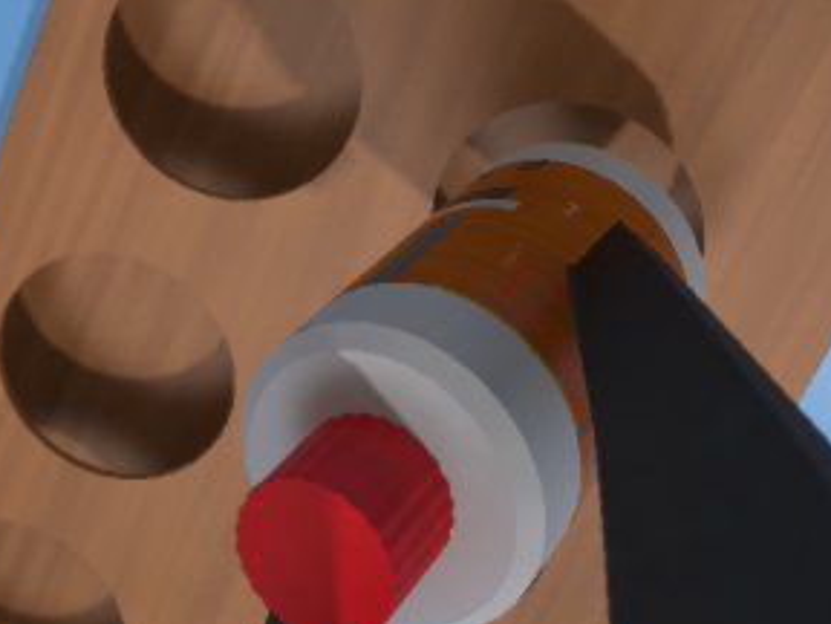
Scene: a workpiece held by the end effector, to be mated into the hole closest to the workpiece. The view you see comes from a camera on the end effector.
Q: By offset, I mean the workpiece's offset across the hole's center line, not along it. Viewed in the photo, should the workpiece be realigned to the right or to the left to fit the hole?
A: Left
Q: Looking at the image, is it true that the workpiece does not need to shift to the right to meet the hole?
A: Yes
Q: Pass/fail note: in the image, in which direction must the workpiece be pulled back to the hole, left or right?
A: Left
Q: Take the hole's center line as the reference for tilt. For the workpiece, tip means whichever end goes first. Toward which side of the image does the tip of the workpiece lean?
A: Right
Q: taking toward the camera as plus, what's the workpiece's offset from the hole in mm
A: +3.3 mm
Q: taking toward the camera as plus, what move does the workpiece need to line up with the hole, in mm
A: -3.3 mm
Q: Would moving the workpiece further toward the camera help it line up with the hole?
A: No
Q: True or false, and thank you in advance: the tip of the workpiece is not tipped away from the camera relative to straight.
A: True
